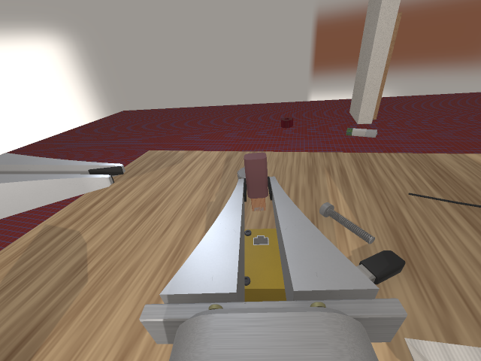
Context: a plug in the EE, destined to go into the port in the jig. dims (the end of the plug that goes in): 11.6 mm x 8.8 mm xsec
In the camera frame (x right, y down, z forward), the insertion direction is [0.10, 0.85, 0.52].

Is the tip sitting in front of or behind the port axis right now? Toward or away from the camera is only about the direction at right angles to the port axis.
Behind
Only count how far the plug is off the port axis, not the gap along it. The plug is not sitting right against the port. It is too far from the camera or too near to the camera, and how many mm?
Too far from the camera, by 13.1 mm.
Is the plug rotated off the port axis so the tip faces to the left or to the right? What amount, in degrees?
0 degrees
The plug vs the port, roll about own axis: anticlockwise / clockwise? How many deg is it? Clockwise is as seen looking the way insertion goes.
2 degrees anticlockwise
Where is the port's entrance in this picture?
[260, 241]
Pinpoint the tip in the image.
[258, 208]
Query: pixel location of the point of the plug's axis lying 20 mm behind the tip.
[257, 189]
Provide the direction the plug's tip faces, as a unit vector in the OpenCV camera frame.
[0.10, 0.85, 0.52]
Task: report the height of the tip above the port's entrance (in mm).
25.8
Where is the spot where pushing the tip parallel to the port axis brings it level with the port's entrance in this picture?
[260, 230]
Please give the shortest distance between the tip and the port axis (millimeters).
13.1
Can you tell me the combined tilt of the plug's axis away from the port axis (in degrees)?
0
